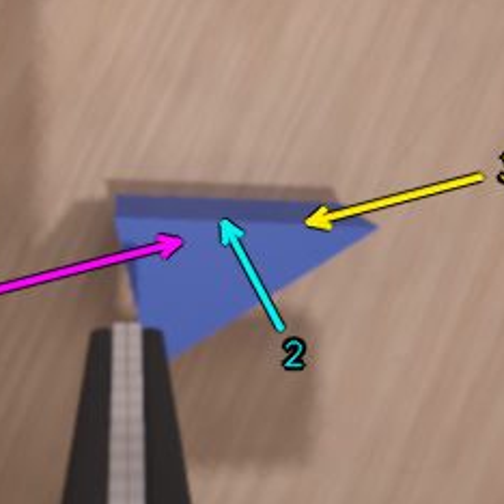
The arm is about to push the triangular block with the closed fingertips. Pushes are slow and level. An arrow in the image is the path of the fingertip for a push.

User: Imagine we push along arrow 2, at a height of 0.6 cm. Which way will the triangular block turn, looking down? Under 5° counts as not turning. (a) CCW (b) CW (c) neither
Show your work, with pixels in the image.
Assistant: The push goes from [280, 328] to [224, 223].
In the image, it goes mostly up.
The center of mass is at [208, 253]. Projected to the push's height, it's at [204, 244].
The push's line passes right of the center of mass.
Pushing up, right of the center of mass, turns it counterclockwise.
Answer: a
